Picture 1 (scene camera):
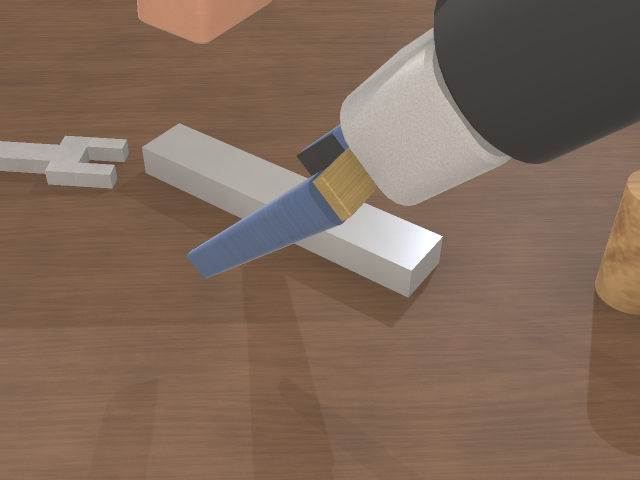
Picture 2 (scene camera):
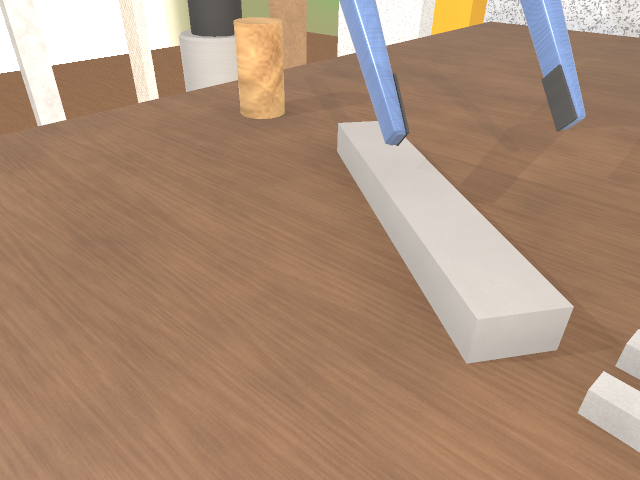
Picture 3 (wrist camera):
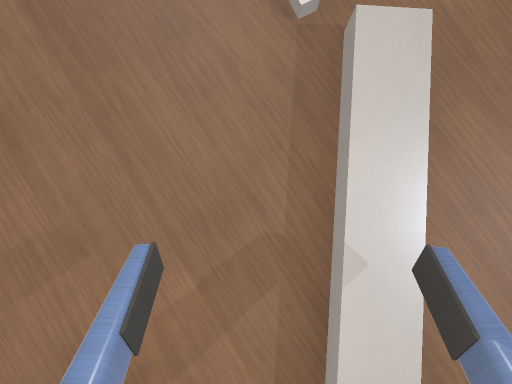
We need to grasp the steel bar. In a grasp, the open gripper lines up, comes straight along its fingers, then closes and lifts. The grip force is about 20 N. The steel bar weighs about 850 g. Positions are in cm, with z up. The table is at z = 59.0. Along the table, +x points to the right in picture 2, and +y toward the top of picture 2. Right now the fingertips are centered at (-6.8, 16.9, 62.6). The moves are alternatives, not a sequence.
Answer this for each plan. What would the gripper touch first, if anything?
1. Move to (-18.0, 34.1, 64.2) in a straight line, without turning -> The wooden cylinder
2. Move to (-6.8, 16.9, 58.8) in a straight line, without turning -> The steel bar
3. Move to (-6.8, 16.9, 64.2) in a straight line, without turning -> Nothing
